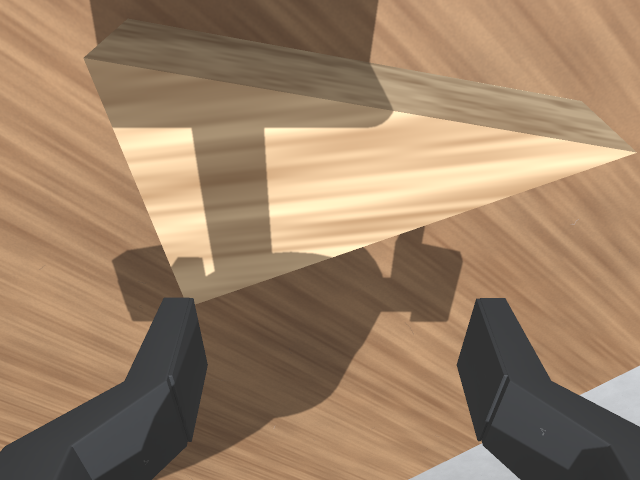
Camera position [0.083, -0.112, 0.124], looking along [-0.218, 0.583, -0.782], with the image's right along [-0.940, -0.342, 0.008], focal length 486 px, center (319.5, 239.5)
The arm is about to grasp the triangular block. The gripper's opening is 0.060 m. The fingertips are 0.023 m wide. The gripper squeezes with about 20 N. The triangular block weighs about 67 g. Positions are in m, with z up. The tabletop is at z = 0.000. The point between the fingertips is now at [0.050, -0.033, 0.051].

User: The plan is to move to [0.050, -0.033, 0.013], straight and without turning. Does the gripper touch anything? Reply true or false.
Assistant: true
